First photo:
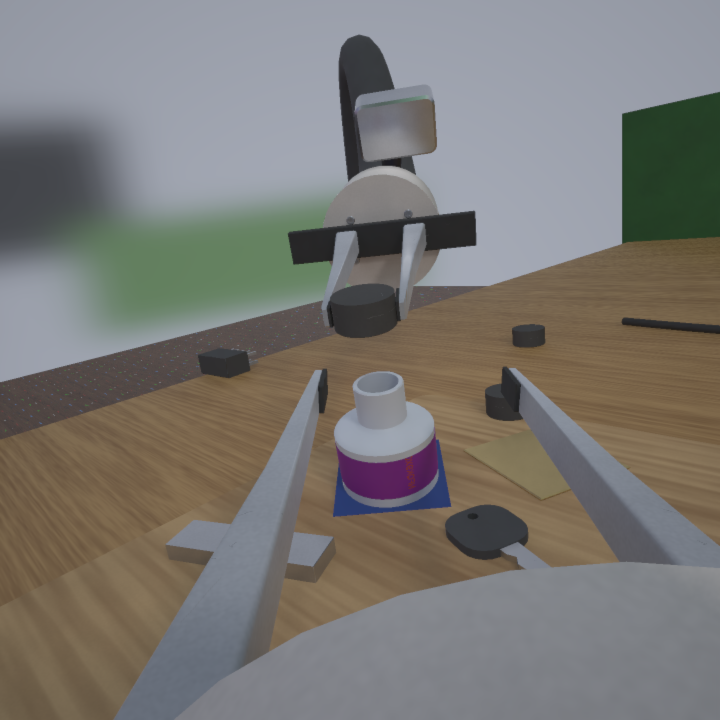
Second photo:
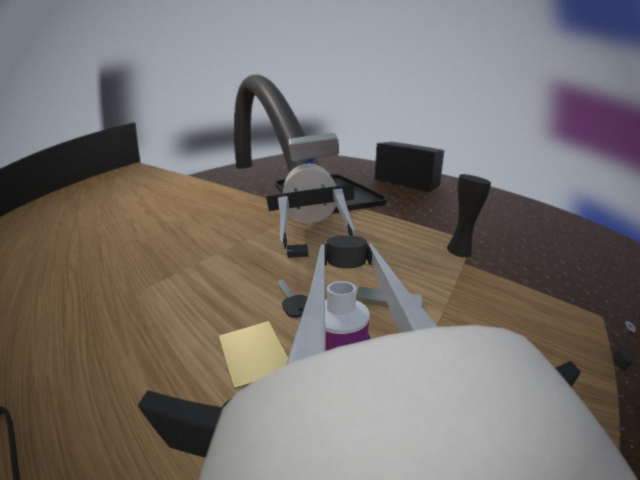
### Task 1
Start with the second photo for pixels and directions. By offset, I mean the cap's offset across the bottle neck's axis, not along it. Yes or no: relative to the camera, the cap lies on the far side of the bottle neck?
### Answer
No

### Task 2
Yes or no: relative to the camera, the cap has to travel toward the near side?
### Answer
No

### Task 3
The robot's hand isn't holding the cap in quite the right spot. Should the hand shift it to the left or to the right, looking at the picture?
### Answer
It should shift it to the left.
